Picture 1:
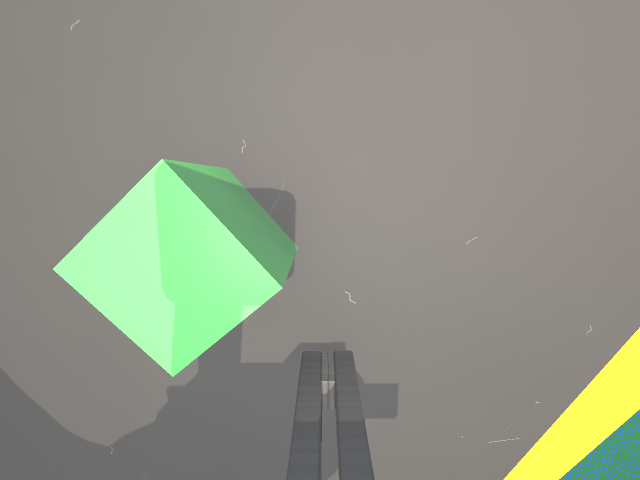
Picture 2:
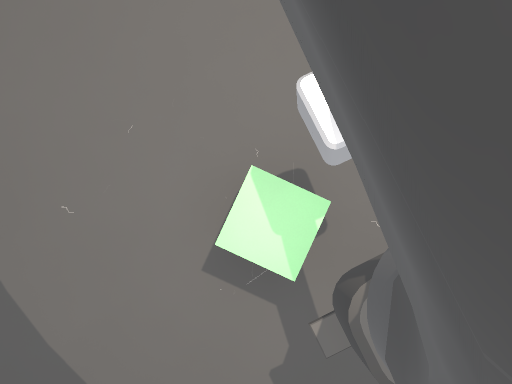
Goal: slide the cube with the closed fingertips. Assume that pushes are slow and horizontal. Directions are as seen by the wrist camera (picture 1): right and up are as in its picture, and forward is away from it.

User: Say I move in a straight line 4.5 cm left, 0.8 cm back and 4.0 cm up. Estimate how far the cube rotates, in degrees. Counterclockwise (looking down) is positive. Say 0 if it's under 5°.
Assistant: -34

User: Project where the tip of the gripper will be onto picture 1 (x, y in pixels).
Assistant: [215, 271]

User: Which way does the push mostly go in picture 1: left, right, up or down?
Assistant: left

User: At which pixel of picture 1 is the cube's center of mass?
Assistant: [204, 255]

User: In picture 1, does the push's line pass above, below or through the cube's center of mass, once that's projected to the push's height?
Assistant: Below it
